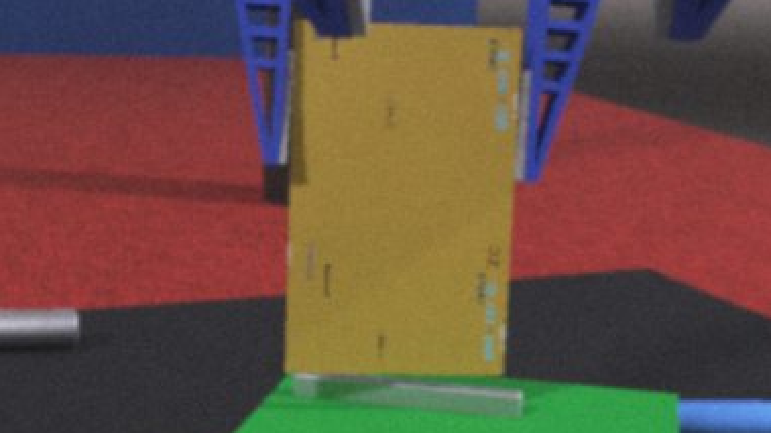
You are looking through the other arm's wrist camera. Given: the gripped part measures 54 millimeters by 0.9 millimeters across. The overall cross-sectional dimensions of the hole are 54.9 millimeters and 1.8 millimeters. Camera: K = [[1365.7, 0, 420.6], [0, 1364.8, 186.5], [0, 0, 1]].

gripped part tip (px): (394, 374)
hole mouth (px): (407, 382)
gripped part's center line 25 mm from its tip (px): (398, 276)
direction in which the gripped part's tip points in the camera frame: [-0.04, 0.98, 0.18]
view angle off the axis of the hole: 72°
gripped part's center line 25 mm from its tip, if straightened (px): (398, 276)
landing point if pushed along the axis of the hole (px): (394, 388)
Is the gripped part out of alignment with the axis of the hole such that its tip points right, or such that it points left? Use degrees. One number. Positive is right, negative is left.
0
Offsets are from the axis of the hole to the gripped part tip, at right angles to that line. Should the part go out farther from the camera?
Yes
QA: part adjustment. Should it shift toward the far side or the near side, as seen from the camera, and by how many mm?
Far side, 4.4 mm
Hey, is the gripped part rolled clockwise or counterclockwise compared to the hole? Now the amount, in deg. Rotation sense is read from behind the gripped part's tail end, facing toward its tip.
16° counterclockwise
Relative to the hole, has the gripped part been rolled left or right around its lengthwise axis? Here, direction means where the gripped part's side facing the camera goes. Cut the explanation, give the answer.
right
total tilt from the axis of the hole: 0°
